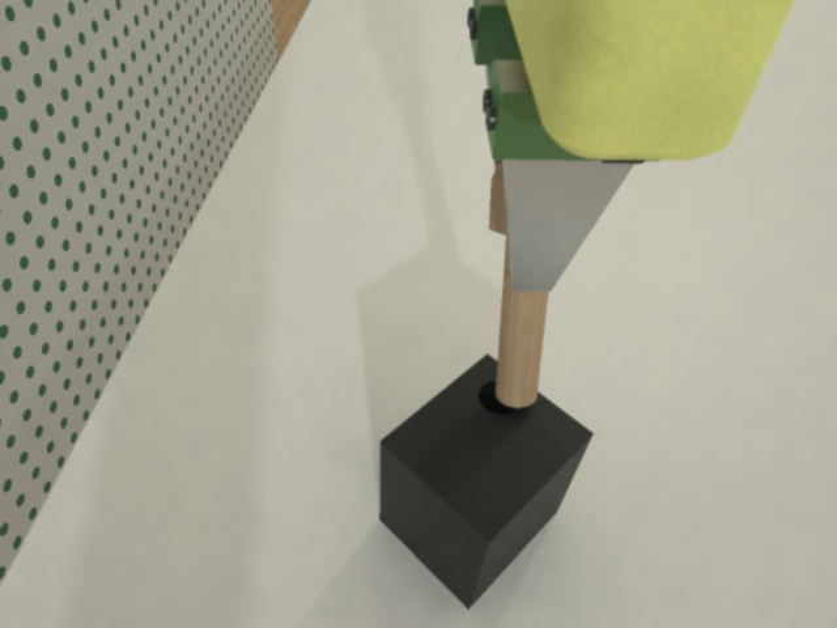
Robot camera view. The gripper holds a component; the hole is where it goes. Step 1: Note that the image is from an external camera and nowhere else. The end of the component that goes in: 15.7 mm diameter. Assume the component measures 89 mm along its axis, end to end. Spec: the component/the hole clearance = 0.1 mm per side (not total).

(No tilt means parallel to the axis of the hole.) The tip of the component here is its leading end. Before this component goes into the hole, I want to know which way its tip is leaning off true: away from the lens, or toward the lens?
Toward the lens
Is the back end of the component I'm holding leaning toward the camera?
No.
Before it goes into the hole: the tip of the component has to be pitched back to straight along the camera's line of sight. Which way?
Away from the lens
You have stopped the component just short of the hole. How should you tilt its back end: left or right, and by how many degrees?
Right, 8°
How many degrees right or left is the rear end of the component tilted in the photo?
8° left.
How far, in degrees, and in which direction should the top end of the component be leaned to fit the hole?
8° to the right
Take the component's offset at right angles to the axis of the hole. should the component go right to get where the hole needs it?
no
